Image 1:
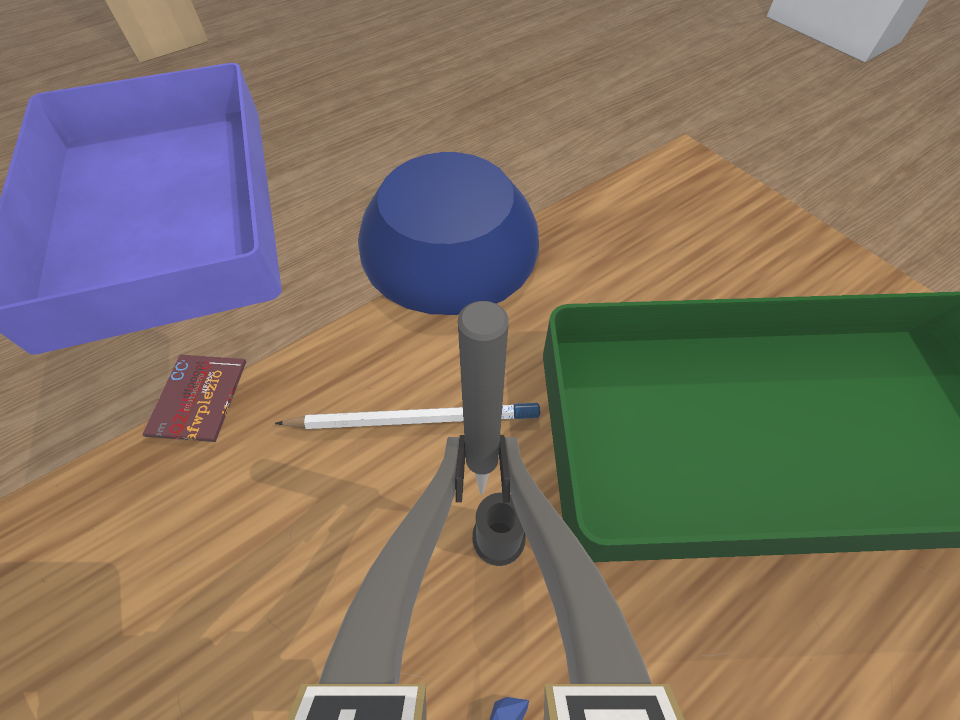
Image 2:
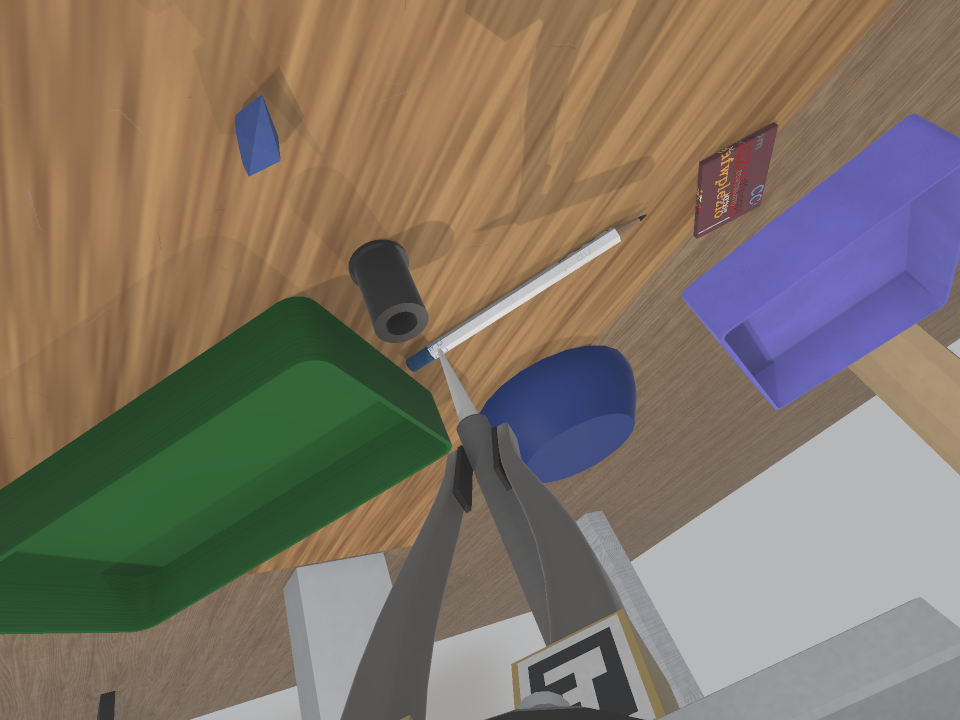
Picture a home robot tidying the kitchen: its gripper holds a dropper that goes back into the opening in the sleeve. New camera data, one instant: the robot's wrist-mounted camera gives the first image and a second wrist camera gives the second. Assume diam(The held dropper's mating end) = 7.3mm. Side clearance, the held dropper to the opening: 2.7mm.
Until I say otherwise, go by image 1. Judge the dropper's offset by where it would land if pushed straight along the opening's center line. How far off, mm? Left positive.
9 mm
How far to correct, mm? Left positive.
-9 mm
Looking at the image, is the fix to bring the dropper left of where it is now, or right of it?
The fix is to bring it right.
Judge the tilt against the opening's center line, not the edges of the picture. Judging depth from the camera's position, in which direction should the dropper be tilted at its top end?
Toward the camera's position
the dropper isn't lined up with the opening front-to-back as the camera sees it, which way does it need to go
forward, toward the camera
